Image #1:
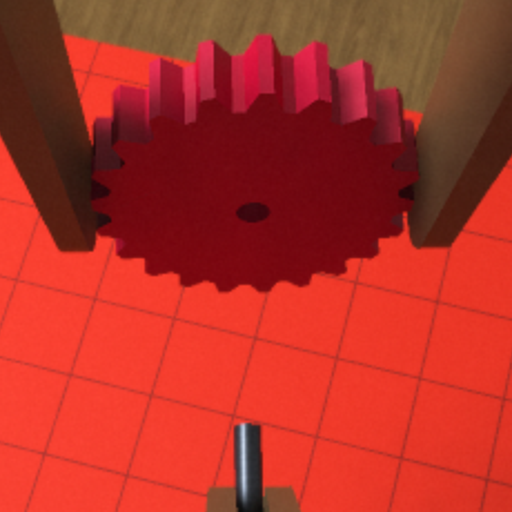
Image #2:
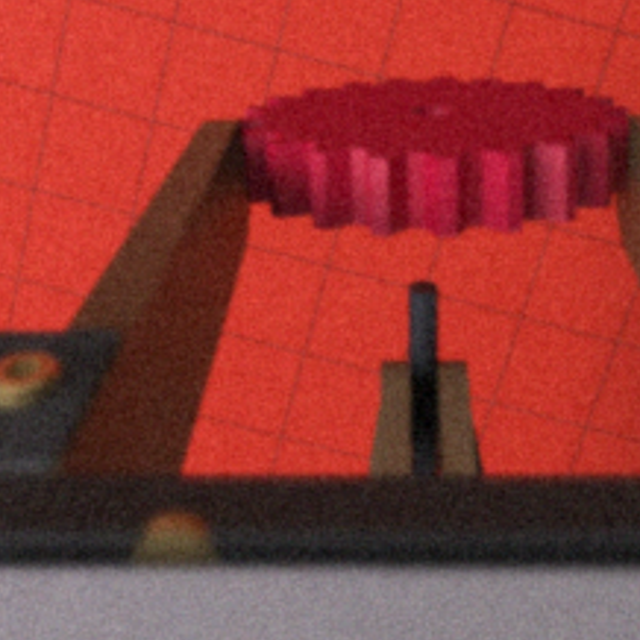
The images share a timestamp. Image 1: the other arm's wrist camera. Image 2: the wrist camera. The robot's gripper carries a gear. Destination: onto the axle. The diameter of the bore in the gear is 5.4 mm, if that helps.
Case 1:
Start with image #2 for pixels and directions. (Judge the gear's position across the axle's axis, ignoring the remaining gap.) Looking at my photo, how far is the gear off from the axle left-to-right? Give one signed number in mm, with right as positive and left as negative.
+1 mm
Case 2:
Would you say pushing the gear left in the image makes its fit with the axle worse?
No
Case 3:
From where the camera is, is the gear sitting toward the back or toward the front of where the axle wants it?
front
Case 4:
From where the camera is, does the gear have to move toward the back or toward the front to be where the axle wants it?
back
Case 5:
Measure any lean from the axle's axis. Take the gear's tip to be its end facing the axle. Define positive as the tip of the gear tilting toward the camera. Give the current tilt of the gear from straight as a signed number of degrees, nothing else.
6
